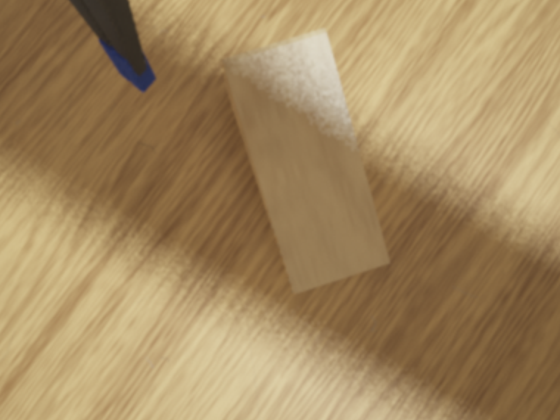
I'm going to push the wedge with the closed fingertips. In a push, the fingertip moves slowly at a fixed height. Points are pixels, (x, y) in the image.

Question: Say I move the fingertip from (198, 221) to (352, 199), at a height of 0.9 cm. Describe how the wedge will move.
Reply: It slides, and turns counterclockwise by about 40° (seen from above).
